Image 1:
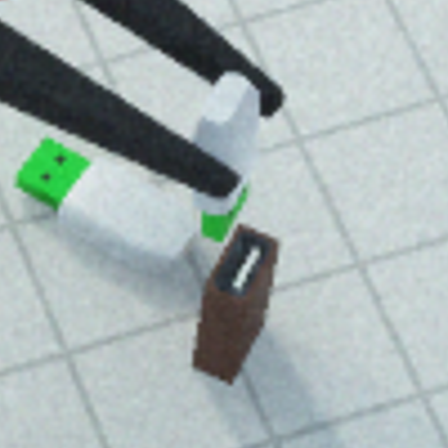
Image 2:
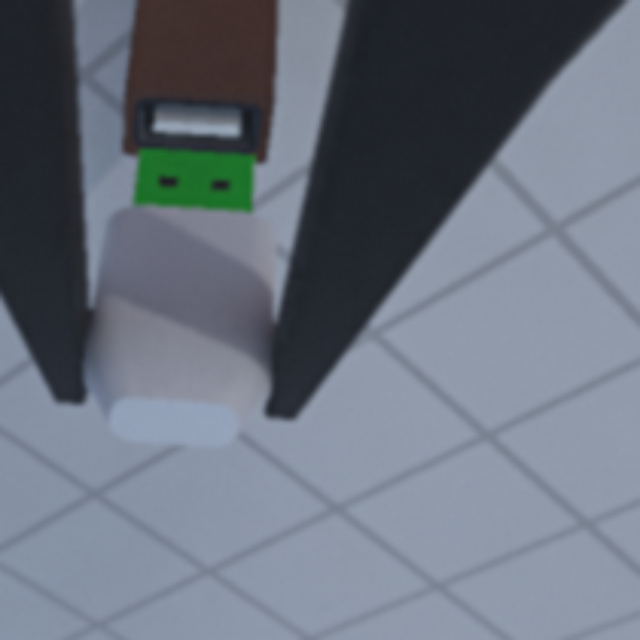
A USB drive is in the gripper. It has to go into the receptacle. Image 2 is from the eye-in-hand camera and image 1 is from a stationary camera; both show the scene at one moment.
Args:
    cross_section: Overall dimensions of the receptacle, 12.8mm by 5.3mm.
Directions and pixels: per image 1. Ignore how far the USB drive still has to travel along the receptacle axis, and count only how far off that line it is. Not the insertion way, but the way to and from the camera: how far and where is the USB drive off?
2 mm too far from the camera
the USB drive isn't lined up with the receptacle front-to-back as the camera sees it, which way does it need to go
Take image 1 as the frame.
forward, toward the camera
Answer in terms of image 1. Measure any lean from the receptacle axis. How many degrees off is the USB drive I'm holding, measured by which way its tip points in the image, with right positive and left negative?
5°
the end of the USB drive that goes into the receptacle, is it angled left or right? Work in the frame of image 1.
right
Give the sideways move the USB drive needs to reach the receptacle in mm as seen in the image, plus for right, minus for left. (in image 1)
+5 mm
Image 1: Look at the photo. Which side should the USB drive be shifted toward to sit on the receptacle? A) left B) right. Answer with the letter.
B
